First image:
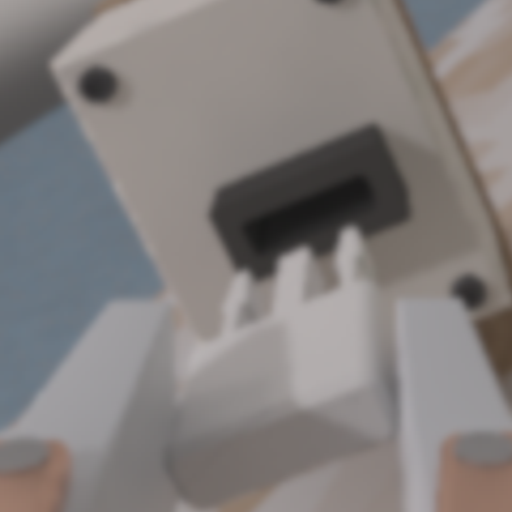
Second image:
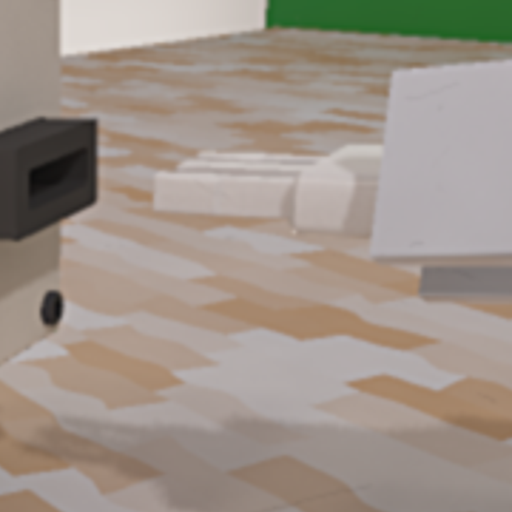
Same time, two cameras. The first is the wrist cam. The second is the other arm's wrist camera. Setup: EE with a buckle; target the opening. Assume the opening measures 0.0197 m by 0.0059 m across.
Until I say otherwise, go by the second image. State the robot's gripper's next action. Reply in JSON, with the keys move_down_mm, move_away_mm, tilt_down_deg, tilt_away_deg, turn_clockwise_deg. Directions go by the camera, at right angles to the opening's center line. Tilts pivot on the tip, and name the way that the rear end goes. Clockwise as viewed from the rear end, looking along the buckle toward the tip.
{"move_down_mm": 0.2, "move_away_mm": 0.0, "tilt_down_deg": 0, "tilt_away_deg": 0, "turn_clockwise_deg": 0}

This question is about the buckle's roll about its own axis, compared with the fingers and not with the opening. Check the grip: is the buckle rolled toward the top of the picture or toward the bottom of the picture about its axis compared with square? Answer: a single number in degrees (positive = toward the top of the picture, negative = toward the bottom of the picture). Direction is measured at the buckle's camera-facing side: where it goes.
-23
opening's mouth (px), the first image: (309, 215)
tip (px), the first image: (302, 267)
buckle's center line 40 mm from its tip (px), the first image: (281, 446)
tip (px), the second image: (178, 181)
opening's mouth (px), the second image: (58, 177)
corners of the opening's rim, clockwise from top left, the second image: (27, 170), (88, 145), (87, 185), (28, 212)
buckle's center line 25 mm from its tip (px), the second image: (365, 190)
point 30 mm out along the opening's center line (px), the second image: (263, 186)
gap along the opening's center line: 18.2 mm
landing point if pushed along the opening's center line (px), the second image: (59, 176)
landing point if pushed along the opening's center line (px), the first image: (309, 214)

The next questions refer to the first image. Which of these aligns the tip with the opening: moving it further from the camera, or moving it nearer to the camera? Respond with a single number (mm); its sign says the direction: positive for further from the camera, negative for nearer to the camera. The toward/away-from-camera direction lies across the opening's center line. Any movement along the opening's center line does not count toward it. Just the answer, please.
0.2

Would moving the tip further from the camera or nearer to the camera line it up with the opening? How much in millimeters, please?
further, 0.2 mm
